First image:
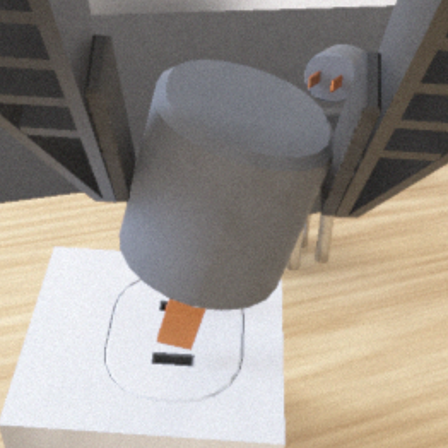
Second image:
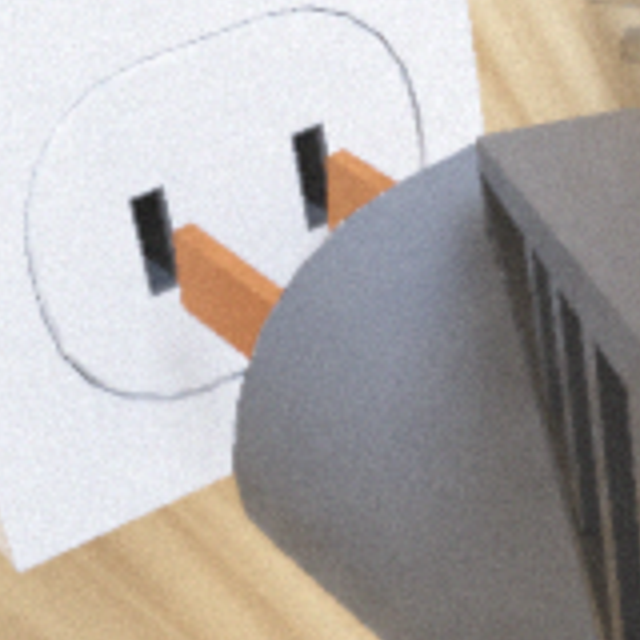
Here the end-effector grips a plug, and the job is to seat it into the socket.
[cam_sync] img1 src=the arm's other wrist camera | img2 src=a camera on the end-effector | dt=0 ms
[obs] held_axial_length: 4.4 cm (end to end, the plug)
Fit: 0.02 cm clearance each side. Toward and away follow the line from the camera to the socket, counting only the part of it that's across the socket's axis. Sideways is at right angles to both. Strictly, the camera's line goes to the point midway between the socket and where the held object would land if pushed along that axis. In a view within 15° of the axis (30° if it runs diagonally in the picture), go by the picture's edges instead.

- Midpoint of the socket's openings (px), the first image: (176, 332)
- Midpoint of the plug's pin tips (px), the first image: (176, 320)
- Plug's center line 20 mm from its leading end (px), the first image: (205, 234)
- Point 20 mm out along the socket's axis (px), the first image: (176, 253)
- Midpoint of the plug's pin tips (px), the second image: (259, 224)
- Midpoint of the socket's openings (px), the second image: (237, 209)
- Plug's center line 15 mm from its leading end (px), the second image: (409, 330)
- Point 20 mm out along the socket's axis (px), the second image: (399, 302)
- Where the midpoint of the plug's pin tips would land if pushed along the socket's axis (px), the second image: (235, 210)
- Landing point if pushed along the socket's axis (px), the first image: (176, 332)
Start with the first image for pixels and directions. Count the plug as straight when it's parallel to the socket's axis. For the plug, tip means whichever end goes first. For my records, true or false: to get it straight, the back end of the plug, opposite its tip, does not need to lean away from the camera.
True
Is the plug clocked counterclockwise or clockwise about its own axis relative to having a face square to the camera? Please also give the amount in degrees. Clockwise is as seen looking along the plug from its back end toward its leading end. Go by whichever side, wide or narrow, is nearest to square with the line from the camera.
8 deg counterclockwise
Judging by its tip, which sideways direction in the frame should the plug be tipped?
Right
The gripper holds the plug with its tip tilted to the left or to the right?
The tip is tilted to the left.
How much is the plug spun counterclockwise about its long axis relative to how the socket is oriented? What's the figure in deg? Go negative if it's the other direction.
0
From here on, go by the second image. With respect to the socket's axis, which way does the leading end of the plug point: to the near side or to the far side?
Near side
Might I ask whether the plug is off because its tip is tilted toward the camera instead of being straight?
Yes
